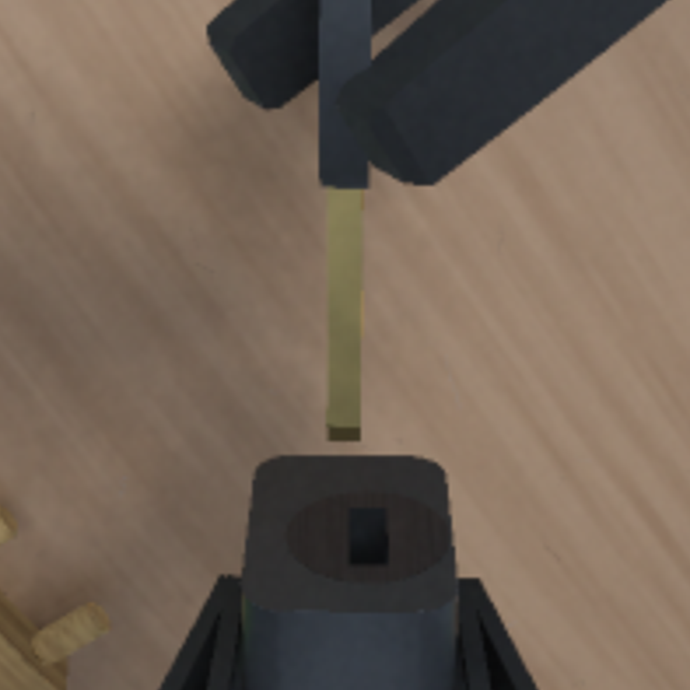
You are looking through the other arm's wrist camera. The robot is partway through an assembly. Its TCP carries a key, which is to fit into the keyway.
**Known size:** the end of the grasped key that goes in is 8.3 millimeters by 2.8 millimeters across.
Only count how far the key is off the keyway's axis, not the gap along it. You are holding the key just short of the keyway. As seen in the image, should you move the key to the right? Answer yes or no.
Yes
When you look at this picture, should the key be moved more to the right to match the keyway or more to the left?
right
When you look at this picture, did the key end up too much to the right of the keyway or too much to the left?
left
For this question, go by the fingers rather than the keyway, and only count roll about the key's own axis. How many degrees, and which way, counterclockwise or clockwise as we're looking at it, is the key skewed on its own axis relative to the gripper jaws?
31 degrees clockwise
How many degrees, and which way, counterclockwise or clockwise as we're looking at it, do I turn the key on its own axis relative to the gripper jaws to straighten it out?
31 degrees counterclockwise
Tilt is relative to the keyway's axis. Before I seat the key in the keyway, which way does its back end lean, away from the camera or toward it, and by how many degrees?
Away from the camera, by 3 degrees.
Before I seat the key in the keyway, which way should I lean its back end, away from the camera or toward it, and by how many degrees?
Toward the camera, by 3 degrees.
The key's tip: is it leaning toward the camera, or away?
toward
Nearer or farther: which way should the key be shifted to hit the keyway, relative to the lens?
Nearer
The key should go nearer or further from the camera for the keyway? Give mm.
Nearer, 3.6 mm.
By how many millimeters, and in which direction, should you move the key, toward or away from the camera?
3.6 mm toward the camera
